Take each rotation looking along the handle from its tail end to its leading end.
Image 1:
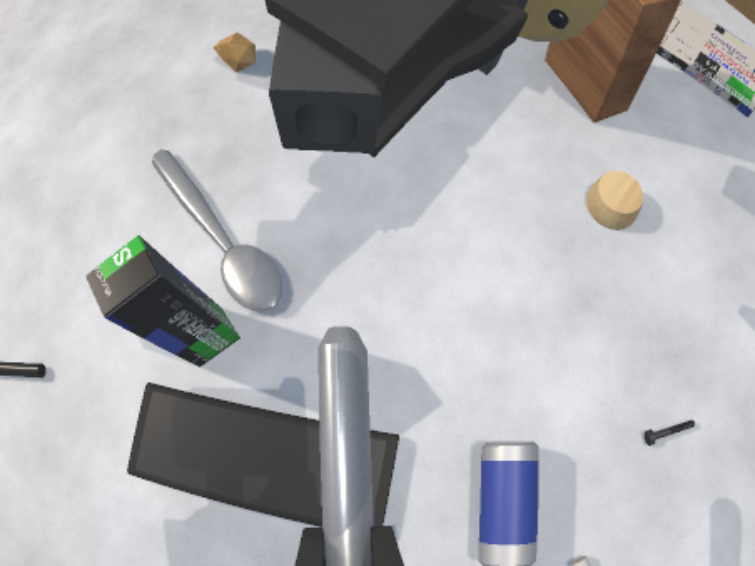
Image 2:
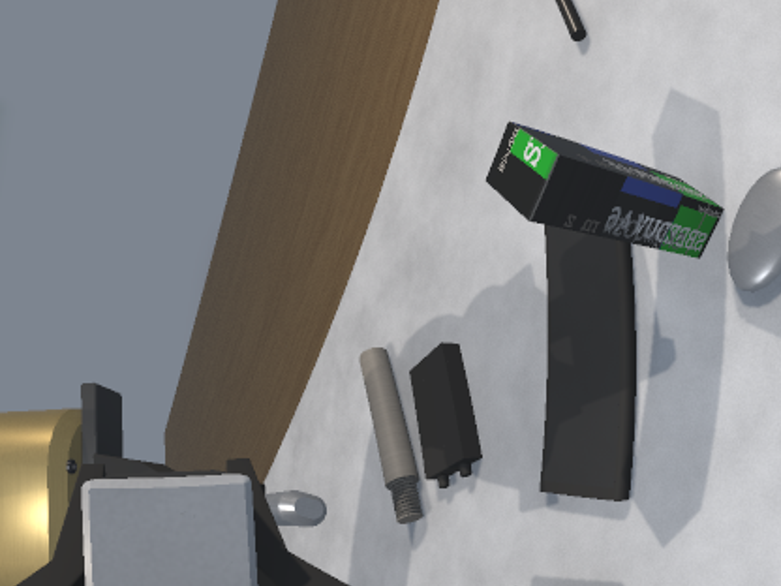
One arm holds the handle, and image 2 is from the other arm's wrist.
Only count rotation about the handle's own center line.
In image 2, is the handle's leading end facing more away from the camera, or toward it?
Toward
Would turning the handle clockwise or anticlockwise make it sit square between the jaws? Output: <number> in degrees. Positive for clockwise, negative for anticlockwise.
22
